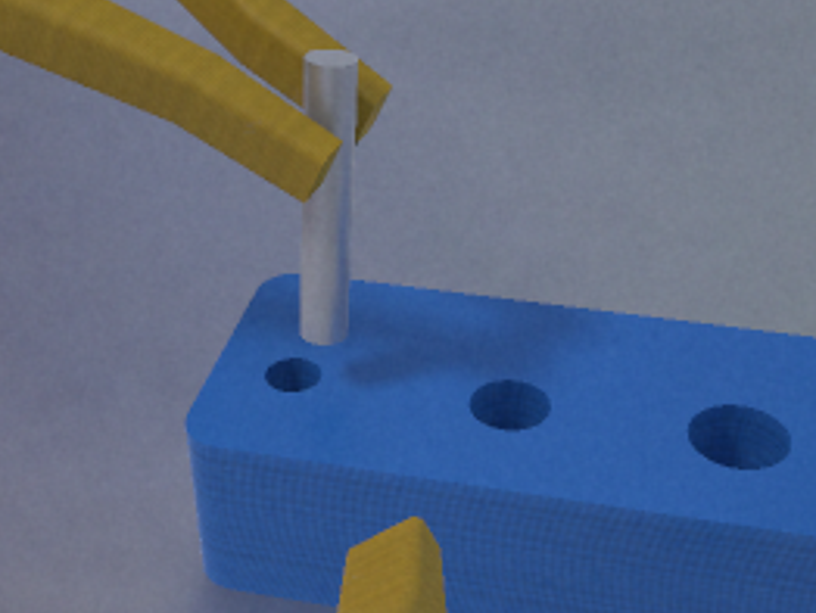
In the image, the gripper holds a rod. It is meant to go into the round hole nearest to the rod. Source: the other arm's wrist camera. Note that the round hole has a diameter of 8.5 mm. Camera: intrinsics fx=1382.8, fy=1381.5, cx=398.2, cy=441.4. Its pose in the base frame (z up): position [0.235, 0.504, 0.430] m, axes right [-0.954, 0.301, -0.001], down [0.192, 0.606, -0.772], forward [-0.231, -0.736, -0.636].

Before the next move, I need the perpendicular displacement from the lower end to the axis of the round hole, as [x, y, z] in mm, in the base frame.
[4.3, -2.3, 0.0]

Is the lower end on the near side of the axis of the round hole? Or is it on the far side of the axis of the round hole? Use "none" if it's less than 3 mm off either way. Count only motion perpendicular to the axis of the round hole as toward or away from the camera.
none

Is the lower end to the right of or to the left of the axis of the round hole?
right

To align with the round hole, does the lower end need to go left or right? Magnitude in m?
left, 0.0048 m

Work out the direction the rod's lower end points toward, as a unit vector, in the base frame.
[0.08, 0.07, -0.99]

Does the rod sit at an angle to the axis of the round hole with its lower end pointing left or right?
left

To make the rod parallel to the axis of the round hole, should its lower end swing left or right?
right

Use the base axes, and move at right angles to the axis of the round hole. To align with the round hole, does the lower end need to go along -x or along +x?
+x

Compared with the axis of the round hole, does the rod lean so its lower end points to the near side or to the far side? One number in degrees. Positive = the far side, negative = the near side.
-5

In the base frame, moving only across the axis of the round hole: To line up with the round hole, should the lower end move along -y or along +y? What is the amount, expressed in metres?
-y, 0.0023 m
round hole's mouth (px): (293, 374)
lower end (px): (323, 333)
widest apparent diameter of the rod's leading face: 48 px
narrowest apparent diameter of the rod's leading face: 24 px
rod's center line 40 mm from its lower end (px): (331, 60)
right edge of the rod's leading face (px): (347, 333)
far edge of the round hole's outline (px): (292, 358)
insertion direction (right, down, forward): [0.00, 0.77, 0.64]
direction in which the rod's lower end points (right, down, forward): [-0.05, 0.83, 0.56]
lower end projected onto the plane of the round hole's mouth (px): (325, 378)
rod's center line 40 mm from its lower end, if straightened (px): (312, 71)
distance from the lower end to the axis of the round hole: 0.0049 m
